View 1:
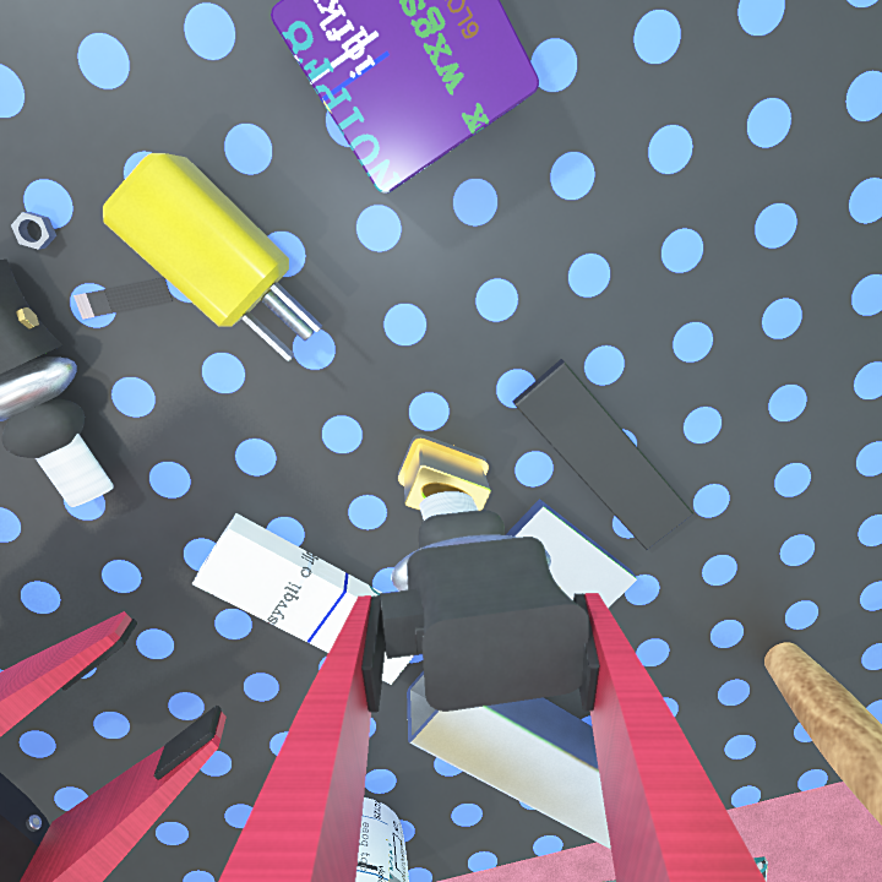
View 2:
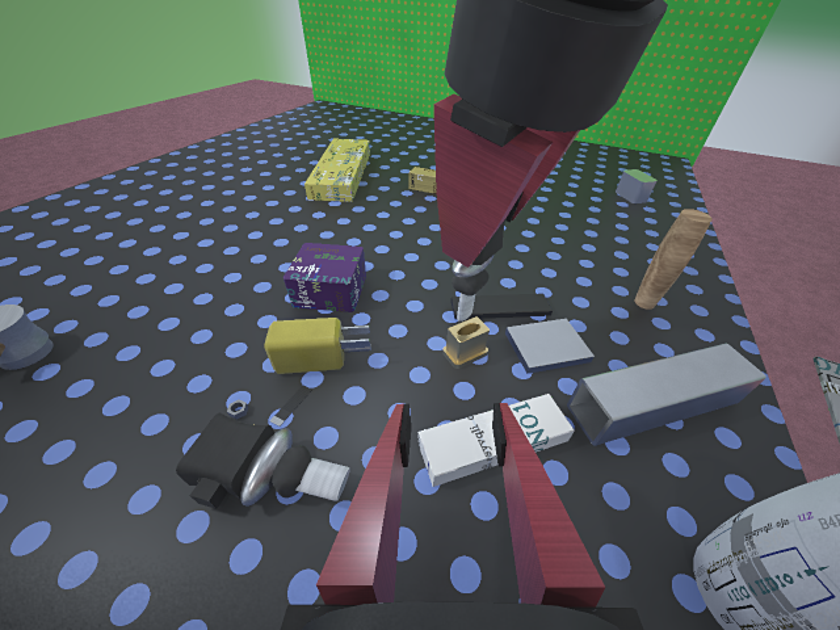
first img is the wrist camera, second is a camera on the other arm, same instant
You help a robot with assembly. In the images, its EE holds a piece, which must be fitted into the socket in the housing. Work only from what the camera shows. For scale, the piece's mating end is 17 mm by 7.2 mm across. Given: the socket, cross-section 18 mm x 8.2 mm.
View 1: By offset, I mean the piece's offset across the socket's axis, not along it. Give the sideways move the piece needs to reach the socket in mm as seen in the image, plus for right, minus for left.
+0.8 mm

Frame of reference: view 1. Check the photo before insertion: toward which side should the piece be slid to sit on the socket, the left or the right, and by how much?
The right, 0.8 mm

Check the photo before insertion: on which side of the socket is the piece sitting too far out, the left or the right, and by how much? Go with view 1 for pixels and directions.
The left, 0.8 mm

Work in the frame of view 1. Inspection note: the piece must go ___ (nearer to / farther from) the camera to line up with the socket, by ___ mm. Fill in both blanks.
Farther from, 4.3 mm

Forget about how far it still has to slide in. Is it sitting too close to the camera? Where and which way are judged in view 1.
Yes

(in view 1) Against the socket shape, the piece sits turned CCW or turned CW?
CCW

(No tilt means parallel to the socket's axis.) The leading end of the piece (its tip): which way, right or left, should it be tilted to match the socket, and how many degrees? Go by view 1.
Right, 5°
